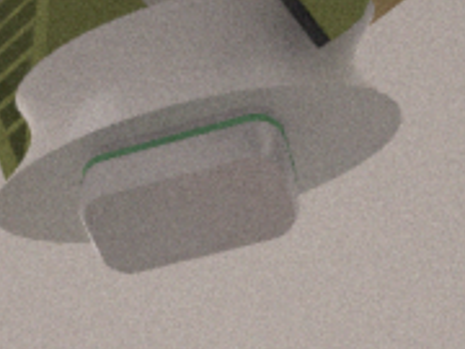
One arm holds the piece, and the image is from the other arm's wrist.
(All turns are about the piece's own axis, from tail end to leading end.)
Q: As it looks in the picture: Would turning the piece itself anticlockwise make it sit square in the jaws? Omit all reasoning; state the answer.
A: yes

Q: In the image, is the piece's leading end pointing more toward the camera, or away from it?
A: toward
